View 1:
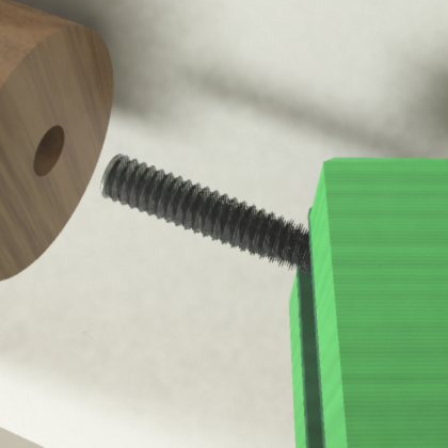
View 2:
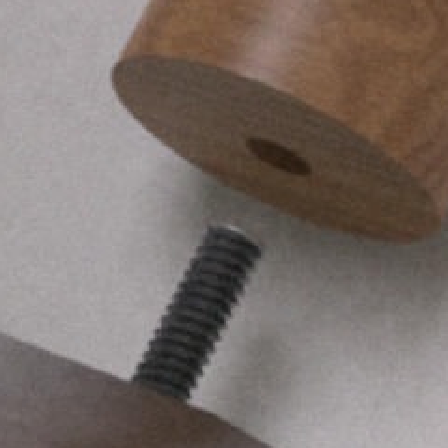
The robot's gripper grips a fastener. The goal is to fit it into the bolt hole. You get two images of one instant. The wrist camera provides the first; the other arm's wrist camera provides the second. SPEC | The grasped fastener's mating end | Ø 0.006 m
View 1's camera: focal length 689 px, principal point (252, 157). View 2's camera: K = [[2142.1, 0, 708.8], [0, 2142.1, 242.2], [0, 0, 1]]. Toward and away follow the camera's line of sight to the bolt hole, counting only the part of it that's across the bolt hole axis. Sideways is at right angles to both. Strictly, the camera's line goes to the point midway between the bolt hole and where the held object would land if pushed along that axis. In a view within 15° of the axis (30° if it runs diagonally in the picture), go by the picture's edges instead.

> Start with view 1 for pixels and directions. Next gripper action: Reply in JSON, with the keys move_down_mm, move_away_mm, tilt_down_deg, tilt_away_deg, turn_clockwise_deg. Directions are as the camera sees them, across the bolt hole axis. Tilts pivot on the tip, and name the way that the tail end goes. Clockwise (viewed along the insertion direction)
{"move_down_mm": 0.0, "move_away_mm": -0.1, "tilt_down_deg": 0, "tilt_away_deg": 0, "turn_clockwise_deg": 0}
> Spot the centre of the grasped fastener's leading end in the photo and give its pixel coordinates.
(111, 174)
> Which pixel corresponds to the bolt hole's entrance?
(49, 151)
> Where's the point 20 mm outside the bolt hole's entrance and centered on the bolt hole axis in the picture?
(194, 206)
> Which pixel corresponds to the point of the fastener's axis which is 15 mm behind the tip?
(222, 218)
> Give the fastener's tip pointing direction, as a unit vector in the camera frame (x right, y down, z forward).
[-0.93, -0.34, 0.16]
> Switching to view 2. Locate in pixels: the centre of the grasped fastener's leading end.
(238, 236)
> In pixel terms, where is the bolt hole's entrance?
(278, 156)
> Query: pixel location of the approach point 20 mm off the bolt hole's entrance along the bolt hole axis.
(185, 342)
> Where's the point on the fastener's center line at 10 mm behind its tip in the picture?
(190, 330)
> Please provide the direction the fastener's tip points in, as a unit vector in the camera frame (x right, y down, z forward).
[0.36, -0.86, 0.35]
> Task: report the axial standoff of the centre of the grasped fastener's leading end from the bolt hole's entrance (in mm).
8.7
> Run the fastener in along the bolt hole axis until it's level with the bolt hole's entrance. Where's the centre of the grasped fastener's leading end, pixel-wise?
(278, 156)
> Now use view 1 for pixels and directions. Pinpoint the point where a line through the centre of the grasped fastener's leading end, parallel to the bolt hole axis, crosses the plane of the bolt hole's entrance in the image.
(49, 151)
